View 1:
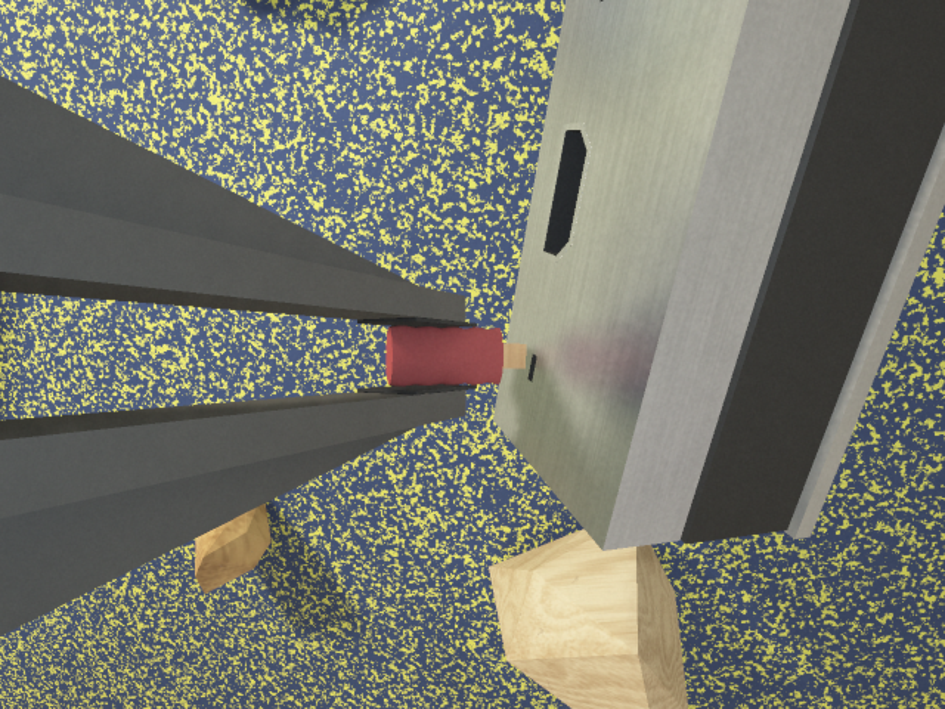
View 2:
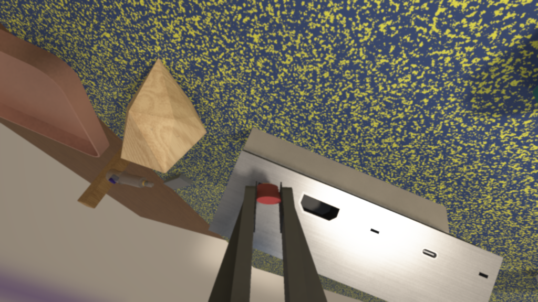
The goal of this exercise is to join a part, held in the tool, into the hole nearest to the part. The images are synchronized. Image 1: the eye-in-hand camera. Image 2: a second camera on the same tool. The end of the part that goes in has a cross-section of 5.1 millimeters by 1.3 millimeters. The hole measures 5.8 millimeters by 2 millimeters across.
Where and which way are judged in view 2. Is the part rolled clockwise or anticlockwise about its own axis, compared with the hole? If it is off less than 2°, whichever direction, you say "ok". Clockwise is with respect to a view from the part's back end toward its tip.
anticlockwise
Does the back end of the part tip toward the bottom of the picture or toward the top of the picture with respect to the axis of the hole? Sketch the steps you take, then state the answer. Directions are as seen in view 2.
Tip at [267, 184]
20 mm back along its center line: [268, 194]
If it were straight, that would be at [269, 189]
The difference has a component of 4.8 px toward the bottom of the picture
At about 2.11 px/mm, that's 4.8 / 2.11 = 2.3 mm
Its back end leans asin(2.3 / 20) = 7° that way, so its tip points toward the top of the picture
=> down
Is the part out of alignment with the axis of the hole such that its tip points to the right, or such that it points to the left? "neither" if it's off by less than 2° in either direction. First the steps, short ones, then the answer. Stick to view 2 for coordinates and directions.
Tip at [267, 184]
20 mm back along its center line: [268, 194]
If it were straight, that would be at [269, 189]
The difference has a component of 1.0 px to the left
At about 2.1 px/mm, that's 1.0 / 2.1 = 0.5 mm
Its back end leans asin(0.5 / 20) = 1° that way, so its tip points to the right
=> neither
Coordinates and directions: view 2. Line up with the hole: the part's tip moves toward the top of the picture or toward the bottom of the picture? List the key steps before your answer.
Tip at [267, 184], hole at [262, 185]
Gap along the axis ≈ 1.3 mm
Pushed straight in, it lands at [267, 183]
Its miss has a component of 1.9 px toward the top of the picture
Scale that way ≈ 1.78 px/mm
Offset = 1.9 / 1.78 = 1.1 mm
=> down
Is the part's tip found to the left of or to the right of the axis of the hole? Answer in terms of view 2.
right
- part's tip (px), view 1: [524, 356]
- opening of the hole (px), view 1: [532, 367]
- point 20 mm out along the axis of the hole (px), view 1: [440, 366]
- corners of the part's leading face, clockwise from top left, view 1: [522, 343], [526, 343], [525, 368], [522, 368]
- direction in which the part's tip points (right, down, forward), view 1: [0.88, 0.00, 0.48]
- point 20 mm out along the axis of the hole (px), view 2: [264, 191]
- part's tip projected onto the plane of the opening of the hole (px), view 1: [529, 356]
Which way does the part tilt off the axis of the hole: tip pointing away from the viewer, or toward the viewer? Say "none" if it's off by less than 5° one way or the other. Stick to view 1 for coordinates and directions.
away
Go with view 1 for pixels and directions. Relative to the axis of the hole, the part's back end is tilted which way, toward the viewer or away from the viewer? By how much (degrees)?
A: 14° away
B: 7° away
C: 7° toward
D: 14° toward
C
